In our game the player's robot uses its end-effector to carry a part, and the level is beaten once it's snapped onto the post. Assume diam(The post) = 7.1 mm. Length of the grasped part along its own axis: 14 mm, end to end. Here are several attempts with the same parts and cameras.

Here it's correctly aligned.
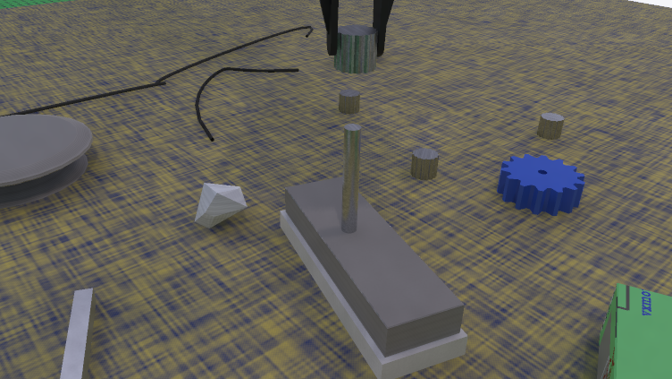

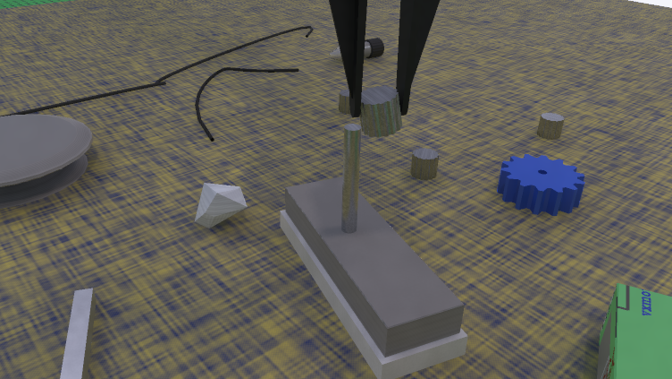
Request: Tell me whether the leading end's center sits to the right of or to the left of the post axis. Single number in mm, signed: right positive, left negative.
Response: 11.9
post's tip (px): [352, 127]
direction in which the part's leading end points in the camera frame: [0.17, 0.81, 0.56]
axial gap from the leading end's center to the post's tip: 1.9 mm
